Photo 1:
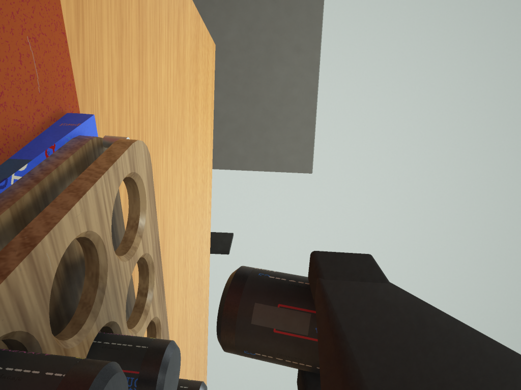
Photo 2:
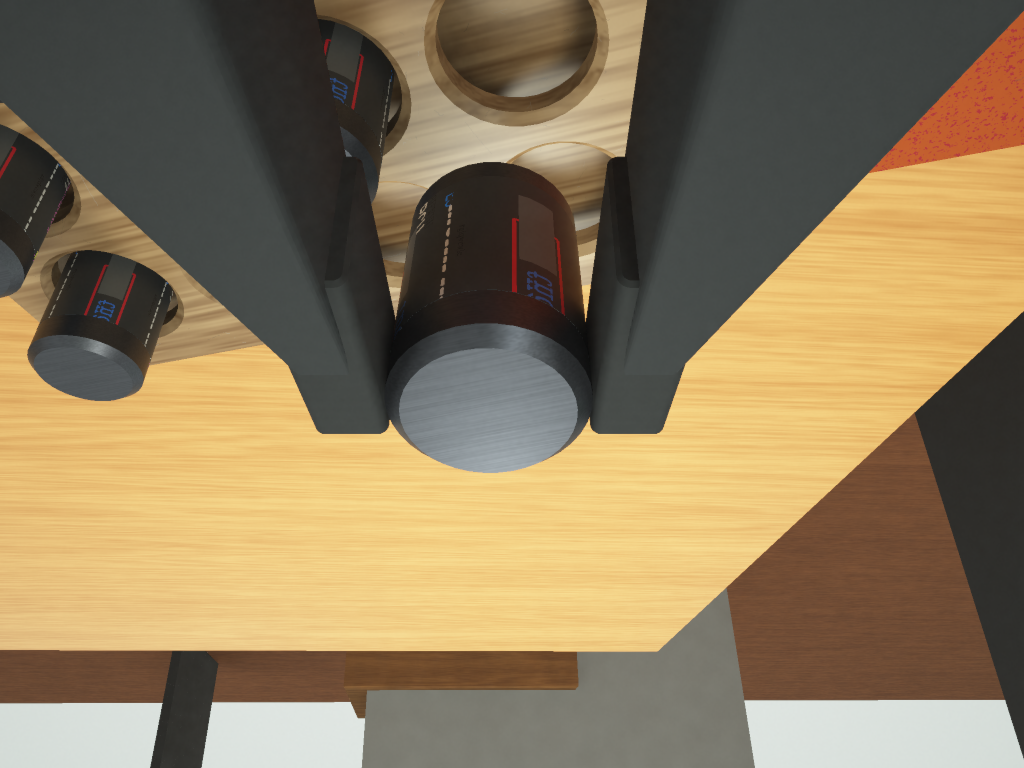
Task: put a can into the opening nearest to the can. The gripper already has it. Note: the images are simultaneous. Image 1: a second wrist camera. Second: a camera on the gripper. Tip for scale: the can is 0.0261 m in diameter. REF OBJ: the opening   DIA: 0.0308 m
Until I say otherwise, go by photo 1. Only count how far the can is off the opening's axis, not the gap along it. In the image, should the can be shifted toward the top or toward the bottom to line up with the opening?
Toward the top
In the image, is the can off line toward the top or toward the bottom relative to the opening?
Toward the bottom
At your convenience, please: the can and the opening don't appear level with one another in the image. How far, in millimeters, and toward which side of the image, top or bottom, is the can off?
Toward the bottom, 1 mm
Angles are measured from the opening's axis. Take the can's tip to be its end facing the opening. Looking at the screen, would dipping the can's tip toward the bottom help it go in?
Yes
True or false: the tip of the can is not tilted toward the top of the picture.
False
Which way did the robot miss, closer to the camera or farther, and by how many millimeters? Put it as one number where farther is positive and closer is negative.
+5 mm
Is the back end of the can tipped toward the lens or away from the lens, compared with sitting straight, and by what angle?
Toward the lens, 9°
